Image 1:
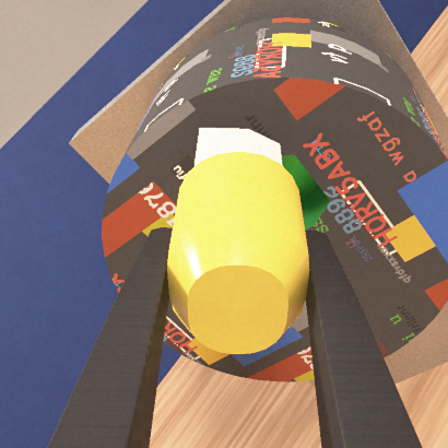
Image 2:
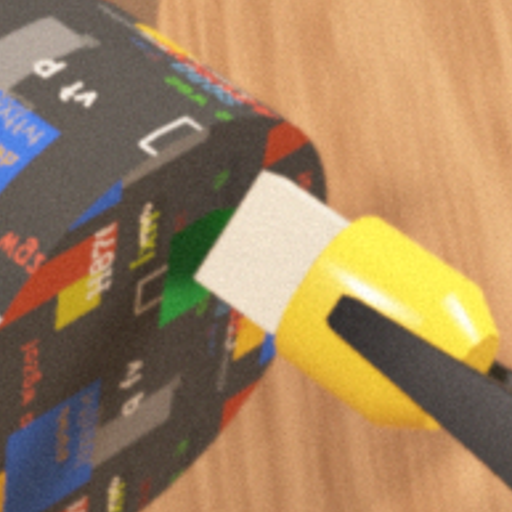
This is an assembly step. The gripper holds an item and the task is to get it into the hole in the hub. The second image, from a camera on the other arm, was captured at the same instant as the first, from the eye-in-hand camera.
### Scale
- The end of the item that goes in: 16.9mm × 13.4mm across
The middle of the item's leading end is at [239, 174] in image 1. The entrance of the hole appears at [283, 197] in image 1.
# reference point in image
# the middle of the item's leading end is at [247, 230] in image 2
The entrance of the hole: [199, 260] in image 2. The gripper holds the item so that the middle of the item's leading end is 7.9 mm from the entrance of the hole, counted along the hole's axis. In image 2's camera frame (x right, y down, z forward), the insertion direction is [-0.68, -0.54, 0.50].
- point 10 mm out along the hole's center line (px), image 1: [282, 225]
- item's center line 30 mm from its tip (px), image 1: [238, 280]
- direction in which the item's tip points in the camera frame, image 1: [0.00, -0.64, 0.77]
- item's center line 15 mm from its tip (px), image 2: [333, 290]
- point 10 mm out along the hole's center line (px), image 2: [251, 299]
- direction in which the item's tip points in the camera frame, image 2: [-0.71, -0.55, 0.43]
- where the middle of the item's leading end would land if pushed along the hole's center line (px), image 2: [205, 199]
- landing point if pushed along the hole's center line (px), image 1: [242, 154]
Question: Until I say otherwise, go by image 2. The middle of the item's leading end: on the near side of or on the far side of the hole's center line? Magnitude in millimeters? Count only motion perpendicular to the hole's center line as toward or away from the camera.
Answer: near side, 9.3 mm
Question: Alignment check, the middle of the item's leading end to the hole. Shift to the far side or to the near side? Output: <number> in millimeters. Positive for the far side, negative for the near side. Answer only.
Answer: +9.3
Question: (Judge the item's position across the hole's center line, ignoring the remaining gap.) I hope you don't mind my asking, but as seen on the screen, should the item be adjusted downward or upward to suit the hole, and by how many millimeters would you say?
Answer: Downward, 7.3 mm
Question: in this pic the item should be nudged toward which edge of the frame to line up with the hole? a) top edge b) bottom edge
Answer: b
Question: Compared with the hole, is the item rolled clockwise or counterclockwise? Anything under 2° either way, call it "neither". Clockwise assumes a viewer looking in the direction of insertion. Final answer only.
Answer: clockwise
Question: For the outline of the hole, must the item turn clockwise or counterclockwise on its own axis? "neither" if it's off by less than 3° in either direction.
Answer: counterclockwise
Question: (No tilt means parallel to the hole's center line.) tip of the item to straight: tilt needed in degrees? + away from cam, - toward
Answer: +4°
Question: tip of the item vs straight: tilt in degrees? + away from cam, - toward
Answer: -4°
